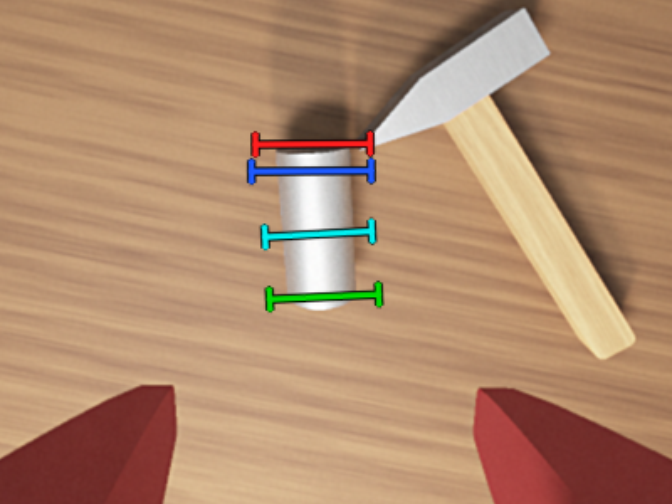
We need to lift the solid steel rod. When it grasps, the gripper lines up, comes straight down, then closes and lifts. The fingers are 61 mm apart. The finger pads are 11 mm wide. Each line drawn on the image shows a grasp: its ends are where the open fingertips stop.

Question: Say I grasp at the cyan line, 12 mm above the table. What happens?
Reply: It's held firmly, and lifts cleanly.
